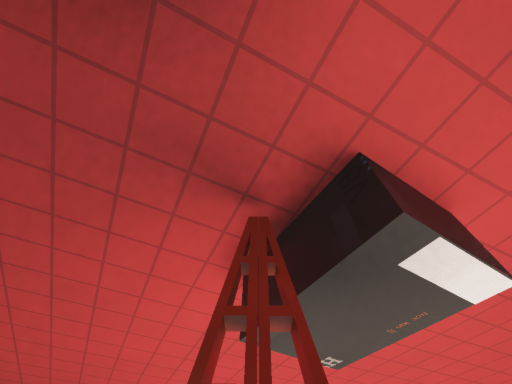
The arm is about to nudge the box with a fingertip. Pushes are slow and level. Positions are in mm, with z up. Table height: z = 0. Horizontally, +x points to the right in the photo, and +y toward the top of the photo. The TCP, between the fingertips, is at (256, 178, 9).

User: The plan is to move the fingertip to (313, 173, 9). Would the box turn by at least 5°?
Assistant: Yes
